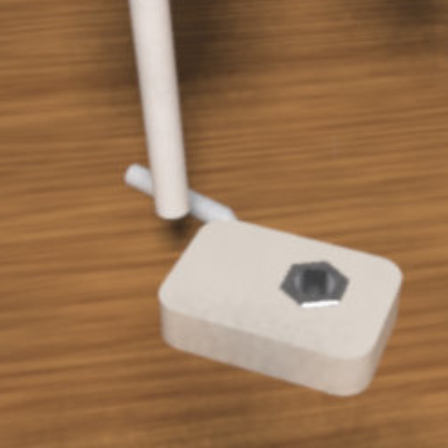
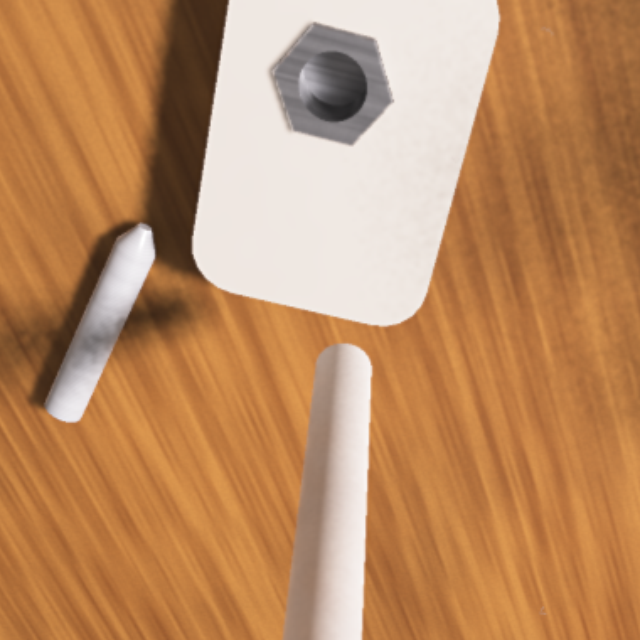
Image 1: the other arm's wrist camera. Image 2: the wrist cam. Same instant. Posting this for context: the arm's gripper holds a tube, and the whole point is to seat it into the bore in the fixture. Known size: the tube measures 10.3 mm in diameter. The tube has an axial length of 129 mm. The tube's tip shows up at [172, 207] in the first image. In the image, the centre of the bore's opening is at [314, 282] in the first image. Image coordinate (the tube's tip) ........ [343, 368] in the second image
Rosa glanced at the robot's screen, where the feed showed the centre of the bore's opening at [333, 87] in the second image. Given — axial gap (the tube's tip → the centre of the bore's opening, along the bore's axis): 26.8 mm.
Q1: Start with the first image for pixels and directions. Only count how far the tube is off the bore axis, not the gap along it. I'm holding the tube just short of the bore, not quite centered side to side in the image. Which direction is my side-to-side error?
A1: Leftward.
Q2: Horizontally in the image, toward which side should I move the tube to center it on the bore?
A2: The right.
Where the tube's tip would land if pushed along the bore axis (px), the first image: [176, 273]
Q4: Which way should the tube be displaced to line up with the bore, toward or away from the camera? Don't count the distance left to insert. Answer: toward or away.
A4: toward
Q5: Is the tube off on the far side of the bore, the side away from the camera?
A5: Yes
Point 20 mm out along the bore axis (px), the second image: [326, 114]
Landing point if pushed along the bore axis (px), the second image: [349, 310]
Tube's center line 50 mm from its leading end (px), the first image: [156, 64]
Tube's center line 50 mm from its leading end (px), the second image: [330, 530]
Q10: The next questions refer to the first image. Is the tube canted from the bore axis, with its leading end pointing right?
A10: Yes
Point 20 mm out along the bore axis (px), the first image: [317, 234]
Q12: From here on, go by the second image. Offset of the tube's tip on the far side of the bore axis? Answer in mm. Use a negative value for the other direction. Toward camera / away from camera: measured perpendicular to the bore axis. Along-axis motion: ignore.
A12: 43.0
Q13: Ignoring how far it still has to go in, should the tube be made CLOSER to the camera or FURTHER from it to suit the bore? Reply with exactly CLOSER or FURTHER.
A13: CLOSER
